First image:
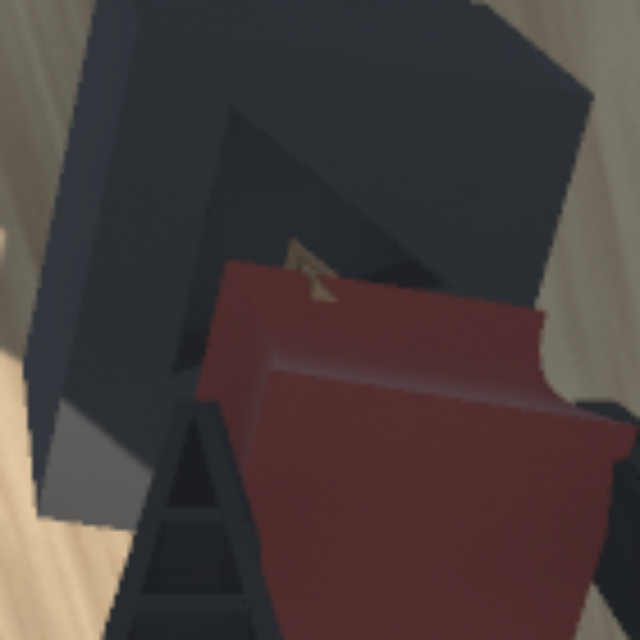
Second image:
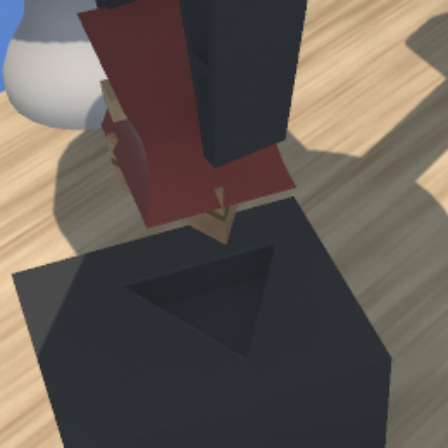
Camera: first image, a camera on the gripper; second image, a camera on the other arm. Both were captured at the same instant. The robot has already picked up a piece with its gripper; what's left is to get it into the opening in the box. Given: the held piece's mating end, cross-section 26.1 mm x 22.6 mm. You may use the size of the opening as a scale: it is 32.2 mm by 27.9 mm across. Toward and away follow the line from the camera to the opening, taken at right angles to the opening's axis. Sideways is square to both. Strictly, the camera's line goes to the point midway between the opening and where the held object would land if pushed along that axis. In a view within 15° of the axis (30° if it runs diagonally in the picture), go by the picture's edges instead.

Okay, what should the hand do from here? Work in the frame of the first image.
It's lined up and straight, so guide it straight in.
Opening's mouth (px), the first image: [284, 260]
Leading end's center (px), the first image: [335, 367]
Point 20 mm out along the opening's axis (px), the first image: [324, 345]
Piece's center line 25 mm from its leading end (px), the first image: [405, 514]
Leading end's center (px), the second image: [200, 194]
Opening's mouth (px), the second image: [214, 292]
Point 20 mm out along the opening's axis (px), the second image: [204, 210]
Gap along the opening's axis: 23.7 mm
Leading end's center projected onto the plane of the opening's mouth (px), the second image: [213, 294]
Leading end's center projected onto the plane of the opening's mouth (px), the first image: [286, 264]
